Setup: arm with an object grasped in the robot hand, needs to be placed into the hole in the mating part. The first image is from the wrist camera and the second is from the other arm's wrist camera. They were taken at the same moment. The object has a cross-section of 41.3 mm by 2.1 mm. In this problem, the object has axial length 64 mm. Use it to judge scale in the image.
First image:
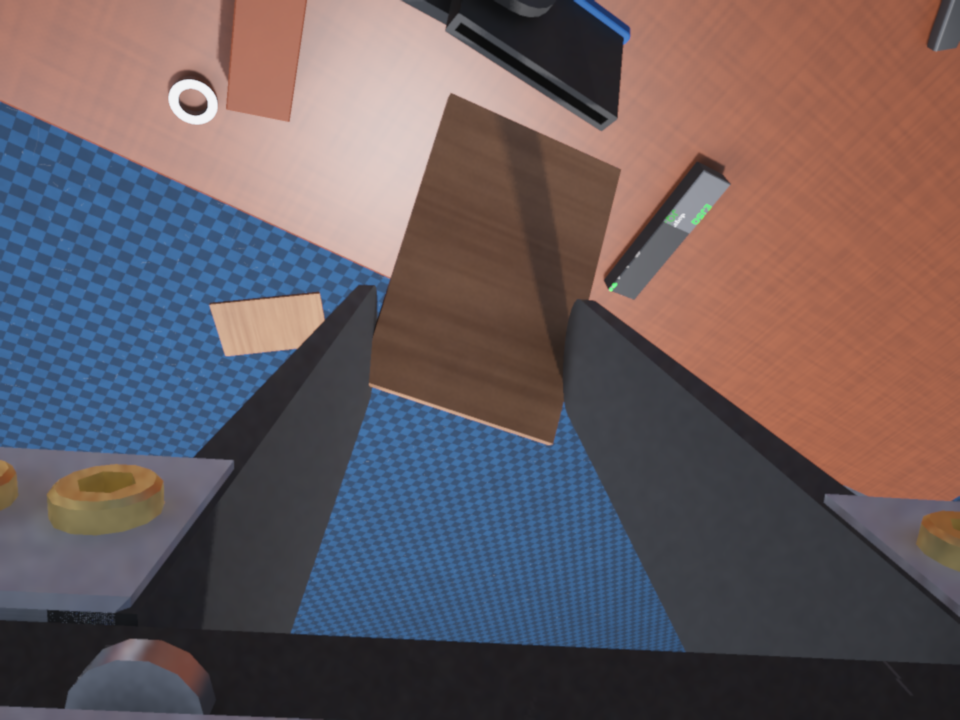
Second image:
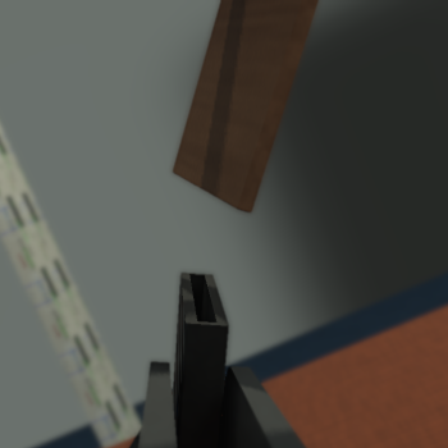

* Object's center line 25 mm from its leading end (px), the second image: [258, 16]
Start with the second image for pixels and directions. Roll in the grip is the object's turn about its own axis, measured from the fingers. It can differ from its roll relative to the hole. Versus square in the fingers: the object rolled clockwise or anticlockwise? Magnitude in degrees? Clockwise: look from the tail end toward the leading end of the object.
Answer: Clockwise, 15°
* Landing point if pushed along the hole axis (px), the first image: [544, 81]
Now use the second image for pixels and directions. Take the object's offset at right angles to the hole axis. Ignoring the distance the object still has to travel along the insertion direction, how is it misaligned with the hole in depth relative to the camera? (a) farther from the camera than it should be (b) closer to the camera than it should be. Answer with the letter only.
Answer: a
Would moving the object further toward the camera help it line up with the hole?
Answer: Yes
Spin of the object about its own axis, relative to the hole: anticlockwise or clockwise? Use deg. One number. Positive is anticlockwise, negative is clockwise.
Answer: 12
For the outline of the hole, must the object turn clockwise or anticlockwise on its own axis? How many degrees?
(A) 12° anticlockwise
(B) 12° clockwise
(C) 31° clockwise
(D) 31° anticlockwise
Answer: B
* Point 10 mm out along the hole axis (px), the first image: [530, 110]
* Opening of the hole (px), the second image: [201, 295]
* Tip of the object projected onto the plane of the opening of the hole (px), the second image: [198, 292]
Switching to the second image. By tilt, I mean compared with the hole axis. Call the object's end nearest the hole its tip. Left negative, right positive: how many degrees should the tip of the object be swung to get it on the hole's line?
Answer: 13°
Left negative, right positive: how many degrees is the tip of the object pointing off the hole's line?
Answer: -13°
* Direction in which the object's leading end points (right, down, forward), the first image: [0.27, -0.94, 0.23]
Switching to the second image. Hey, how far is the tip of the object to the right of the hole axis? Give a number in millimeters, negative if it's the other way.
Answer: 0
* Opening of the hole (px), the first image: [535, 76]
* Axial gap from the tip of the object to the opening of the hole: 15 mm
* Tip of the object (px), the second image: [206, 190]
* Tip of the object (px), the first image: [537, 133]
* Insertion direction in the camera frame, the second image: [-0.07, 0.94, 0.34]
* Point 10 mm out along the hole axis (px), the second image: [206, 228]
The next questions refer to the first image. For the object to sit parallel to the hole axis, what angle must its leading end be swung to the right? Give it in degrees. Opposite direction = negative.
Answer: -7
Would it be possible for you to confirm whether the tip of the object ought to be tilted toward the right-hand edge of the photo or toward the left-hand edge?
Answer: It ought to be tilted toward the left-hand edge.
